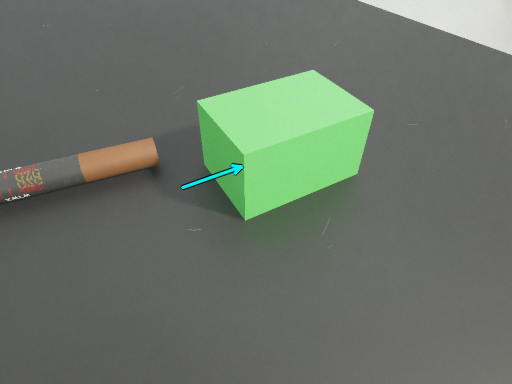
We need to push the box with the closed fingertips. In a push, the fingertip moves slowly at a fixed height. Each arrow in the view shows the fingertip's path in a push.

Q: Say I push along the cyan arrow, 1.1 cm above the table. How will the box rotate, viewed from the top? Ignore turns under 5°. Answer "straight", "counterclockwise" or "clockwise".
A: straight
